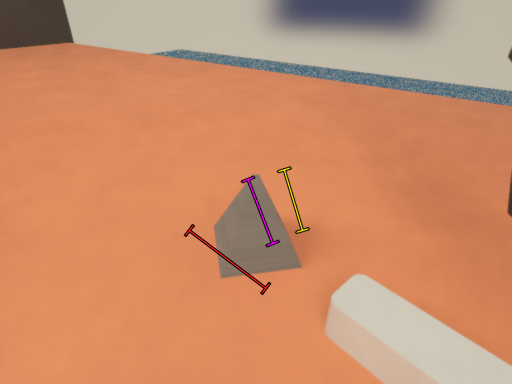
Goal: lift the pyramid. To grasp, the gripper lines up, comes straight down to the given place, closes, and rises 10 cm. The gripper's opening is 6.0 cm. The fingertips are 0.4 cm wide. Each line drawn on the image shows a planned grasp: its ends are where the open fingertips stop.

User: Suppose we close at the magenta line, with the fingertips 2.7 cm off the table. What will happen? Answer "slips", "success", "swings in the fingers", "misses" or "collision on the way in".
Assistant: success
